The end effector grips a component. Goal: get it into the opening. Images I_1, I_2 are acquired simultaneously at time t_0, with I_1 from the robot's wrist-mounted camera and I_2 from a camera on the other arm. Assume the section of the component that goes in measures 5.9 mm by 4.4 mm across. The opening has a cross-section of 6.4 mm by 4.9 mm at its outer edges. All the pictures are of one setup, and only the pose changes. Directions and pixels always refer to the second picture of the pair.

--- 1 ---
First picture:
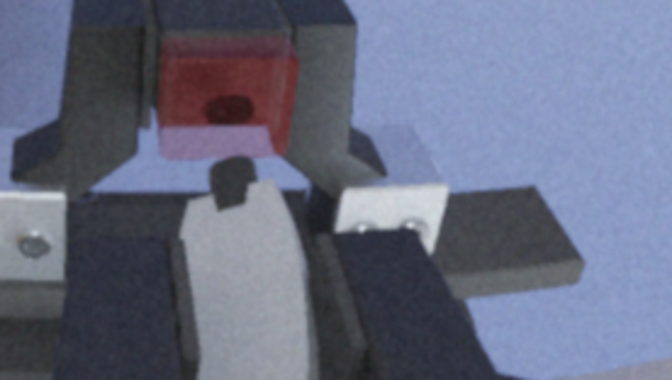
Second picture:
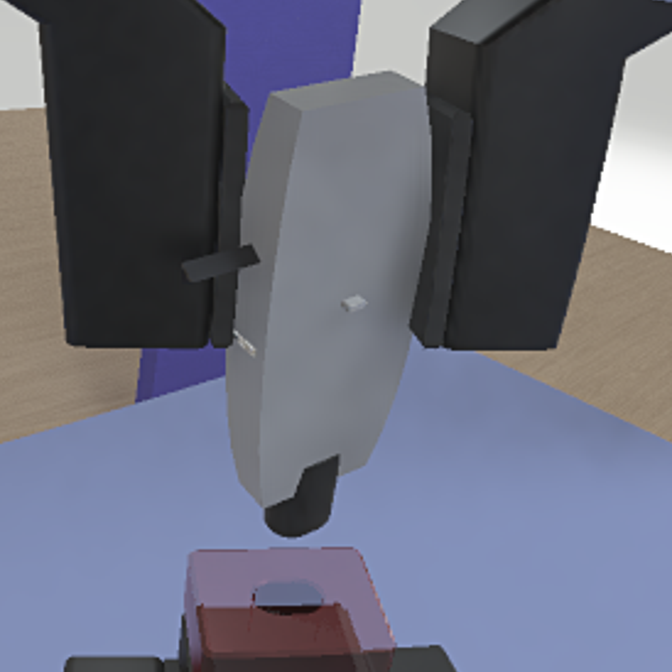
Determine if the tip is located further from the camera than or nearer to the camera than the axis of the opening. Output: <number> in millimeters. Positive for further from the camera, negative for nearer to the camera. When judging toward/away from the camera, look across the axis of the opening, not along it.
-1.9

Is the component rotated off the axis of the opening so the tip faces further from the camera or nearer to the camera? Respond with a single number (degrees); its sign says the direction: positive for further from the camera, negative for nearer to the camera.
11.3

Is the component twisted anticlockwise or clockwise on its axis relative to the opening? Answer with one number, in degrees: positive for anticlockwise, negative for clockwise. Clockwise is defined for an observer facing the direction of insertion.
25.2

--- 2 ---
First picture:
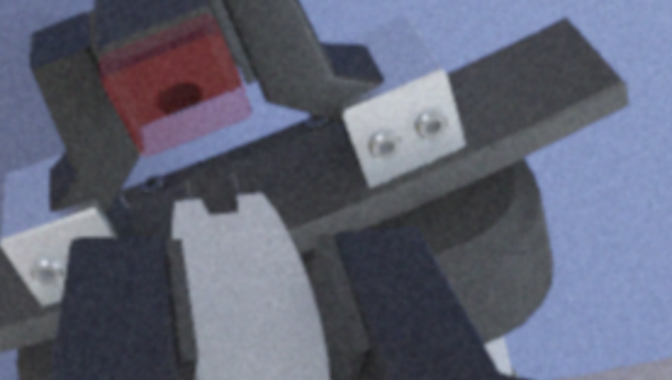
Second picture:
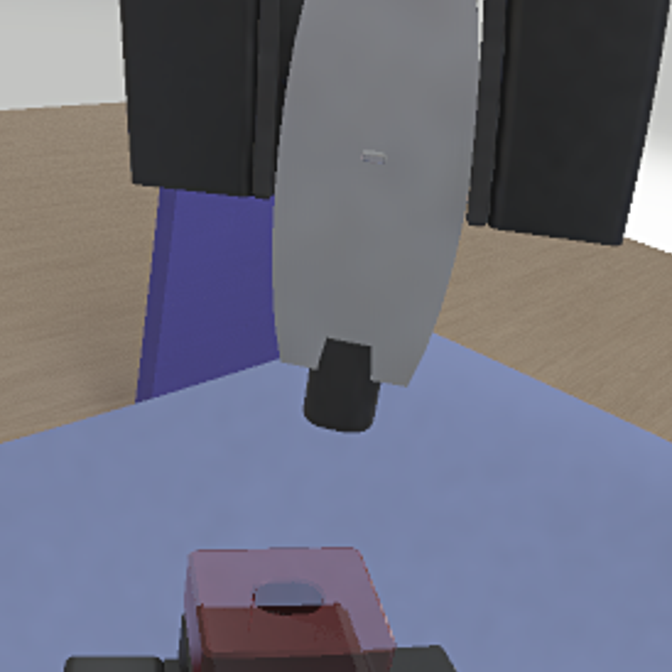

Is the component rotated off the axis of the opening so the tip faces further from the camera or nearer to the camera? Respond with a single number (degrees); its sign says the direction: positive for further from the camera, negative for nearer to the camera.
3.1

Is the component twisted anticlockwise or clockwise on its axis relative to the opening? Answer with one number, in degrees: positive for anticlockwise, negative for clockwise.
-22.2

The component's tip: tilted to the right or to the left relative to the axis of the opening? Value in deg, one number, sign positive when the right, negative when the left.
-1.4

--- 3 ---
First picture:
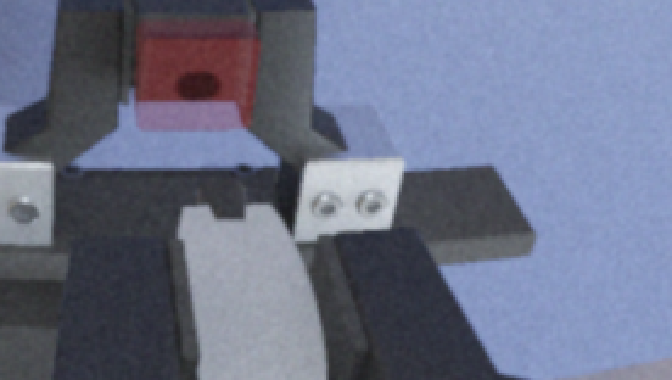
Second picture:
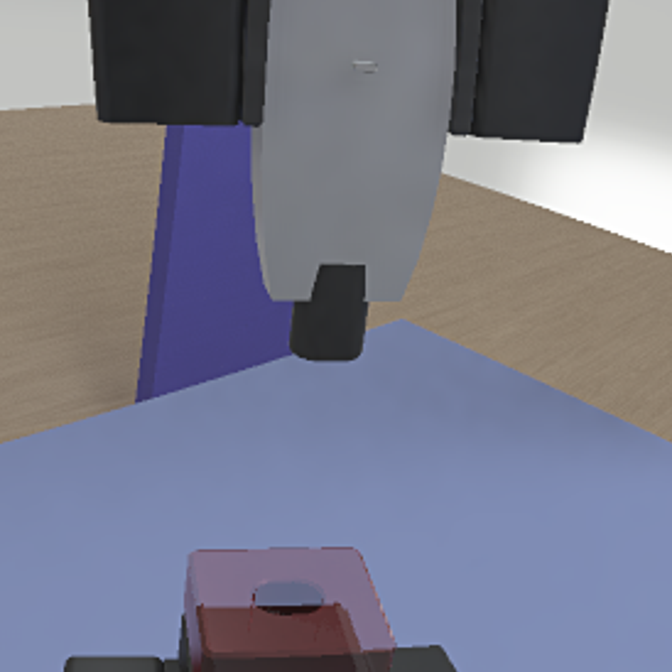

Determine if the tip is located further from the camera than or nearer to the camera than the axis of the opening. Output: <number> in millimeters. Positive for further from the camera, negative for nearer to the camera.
0.0

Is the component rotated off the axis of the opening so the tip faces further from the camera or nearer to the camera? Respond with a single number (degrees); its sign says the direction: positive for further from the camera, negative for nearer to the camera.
0.0

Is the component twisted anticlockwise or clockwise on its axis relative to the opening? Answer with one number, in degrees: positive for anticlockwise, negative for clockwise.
0.0

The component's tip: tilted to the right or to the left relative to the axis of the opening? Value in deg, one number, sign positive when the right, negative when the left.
0.0
